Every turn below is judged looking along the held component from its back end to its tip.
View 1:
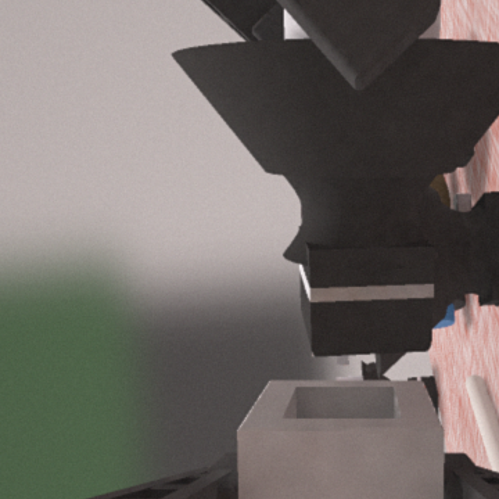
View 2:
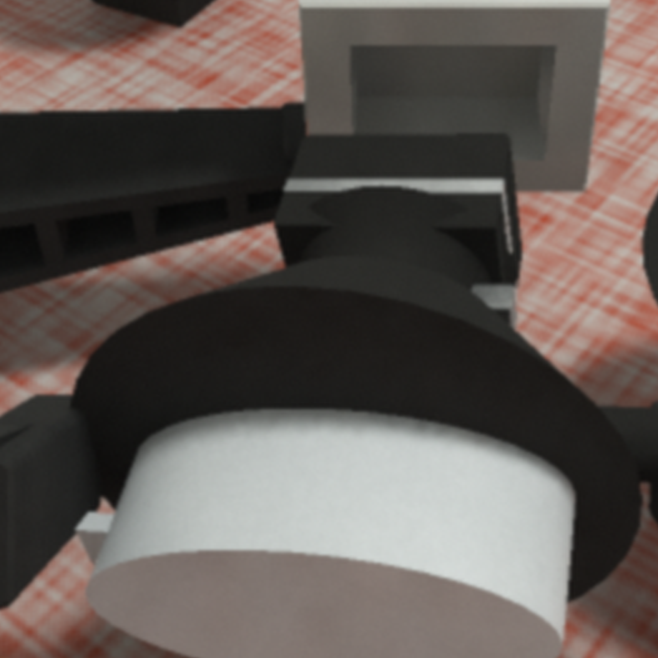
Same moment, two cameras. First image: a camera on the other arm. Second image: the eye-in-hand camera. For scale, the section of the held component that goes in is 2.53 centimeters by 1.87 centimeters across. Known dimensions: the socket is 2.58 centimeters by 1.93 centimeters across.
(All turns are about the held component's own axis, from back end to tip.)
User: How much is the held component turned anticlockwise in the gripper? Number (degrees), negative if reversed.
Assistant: 8
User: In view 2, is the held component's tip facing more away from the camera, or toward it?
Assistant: away
